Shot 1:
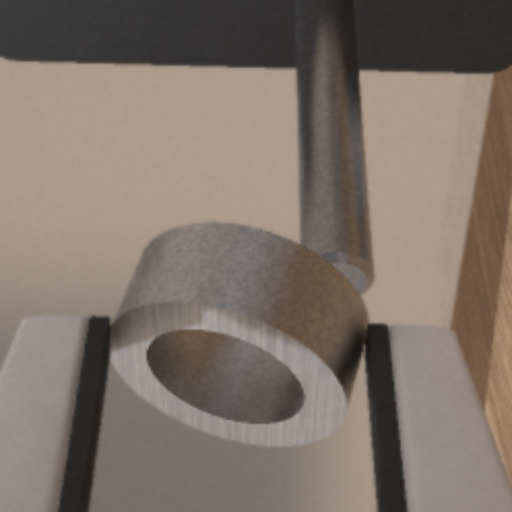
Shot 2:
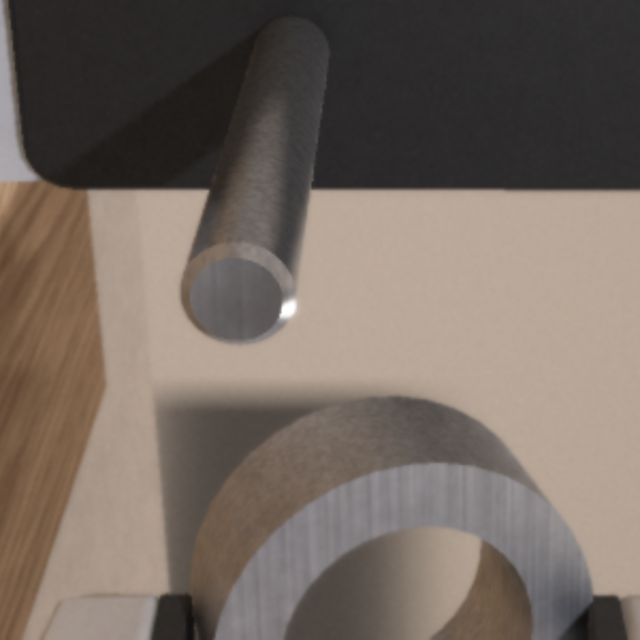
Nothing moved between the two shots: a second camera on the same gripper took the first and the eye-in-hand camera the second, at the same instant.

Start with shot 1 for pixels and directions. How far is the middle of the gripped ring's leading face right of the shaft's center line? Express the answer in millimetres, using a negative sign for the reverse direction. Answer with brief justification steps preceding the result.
Leading end at (253, 297), shaft at (337, 282)
Gap along the axis ≈ 14.1 mm
Pushed straight on, it lands at (254, 203)
Its miss has a component of 81.4 px left
Scale that way ≈ 8.53 px/mm
Offset = 81.4 / 8.53 = 9.5 mm
Final answer: -9.5
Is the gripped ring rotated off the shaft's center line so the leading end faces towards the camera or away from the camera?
Towards
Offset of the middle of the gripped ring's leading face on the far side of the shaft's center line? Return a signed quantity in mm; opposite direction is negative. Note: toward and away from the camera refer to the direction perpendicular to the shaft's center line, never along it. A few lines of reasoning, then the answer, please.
Shot 1: leading end at (253, 297), shaft at (337, 282)
Shot 2: leading end at (368, 561), shaft at (236, 299)
Let g be the gap along the axis, d the offset away from shot 1's camera, and s the offset to the right in shot 1
s ≈ -9.5 mm
In shot 1 it looks 1.2 mm out along the axis: 0.75 g + 0.66 d + 0.03 s = 1.2
In shot 2 it looks 15.9 mm out along the axis: 0.48 g - 0.84 d + 0.25 s = 15.9
Solving: g = 14.1 mm, d = -13.7 mm
Final answer: -13.7
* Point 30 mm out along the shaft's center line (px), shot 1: (348, 501)
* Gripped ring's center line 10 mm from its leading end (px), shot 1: (225, 376)
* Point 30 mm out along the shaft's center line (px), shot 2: (179, 554)
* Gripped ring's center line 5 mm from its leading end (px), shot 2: (387, 600)
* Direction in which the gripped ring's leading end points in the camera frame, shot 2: [-0.26, -0.23, 0.94]
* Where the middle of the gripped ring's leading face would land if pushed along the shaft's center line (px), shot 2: (371, 446)
